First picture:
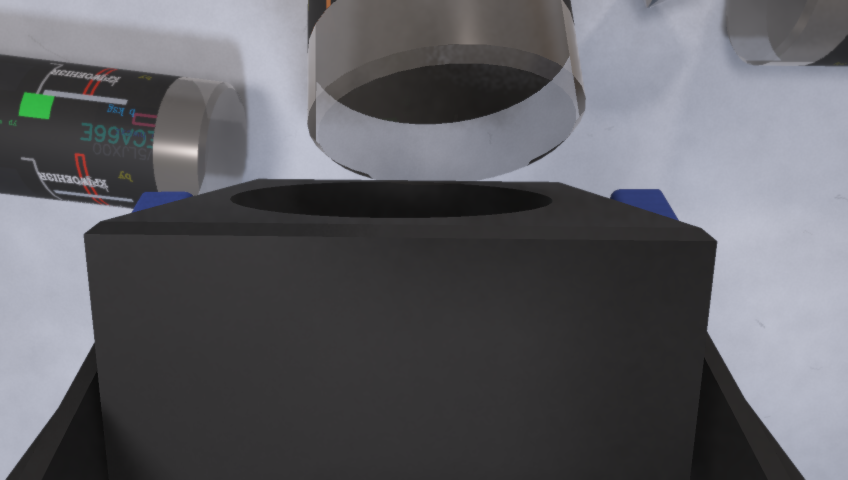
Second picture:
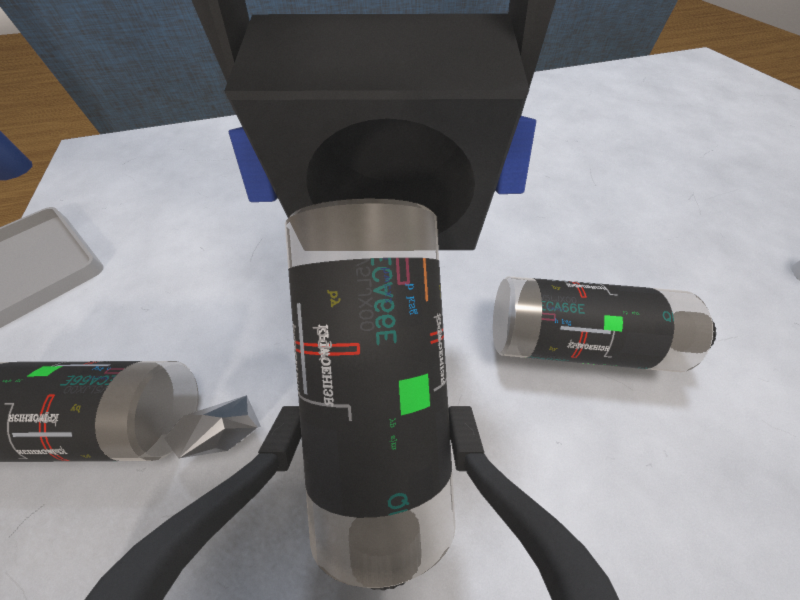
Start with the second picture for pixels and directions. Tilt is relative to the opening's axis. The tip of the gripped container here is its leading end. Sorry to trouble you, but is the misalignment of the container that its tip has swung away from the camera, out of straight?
No
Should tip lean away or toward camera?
away
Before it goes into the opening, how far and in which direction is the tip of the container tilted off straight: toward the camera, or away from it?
27° toward the camera
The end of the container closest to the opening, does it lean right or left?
It leans left.
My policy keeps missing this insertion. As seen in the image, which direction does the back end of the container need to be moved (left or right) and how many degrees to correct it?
Left, 6 degrees
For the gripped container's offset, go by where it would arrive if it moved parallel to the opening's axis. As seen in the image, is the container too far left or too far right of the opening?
Too far left
